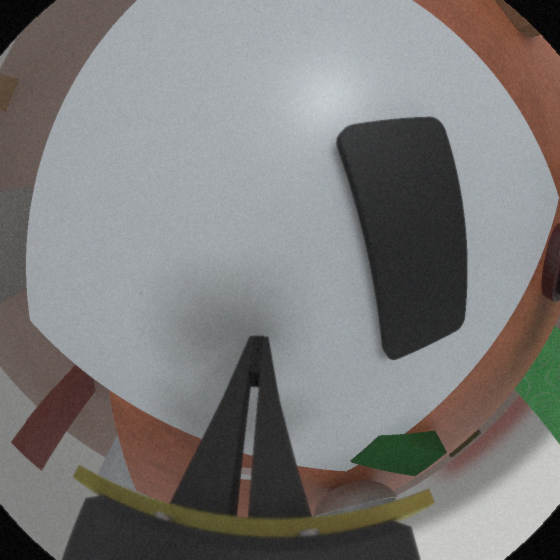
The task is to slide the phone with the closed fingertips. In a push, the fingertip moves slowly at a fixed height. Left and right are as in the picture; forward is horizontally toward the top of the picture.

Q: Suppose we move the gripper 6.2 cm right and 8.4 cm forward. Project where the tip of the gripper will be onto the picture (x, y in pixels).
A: [382, 192]

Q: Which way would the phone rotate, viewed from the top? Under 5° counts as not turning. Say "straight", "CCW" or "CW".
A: CW
